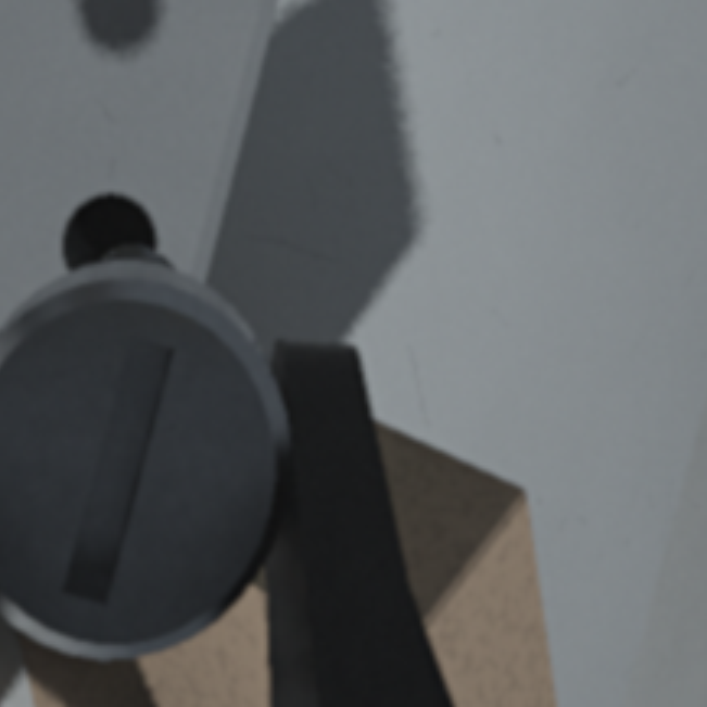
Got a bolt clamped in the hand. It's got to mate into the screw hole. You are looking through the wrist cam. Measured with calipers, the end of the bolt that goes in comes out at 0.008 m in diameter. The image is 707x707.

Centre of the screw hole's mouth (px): (109, 243)
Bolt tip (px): (132, 299)
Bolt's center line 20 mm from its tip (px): (128, 351)
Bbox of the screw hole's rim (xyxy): [61, 193, 157, 294]
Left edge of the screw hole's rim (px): (61, 243)
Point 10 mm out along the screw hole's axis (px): (106, 257)
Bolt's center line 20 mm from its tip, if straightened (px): (128, 351)
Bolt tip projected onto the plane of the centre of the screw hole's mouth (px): (135, 257)
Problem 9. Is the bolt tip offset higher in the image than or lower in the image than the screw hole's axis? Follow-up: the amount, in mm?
1.3 mm lower
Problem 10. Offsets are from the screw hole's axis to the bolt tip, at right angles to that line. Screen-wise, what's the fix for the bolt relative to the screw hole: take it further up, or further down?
Take it further up on the screen.
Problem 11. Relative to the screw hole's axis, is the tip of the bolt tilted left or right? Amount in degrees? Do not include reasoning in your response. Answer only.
0 degrees
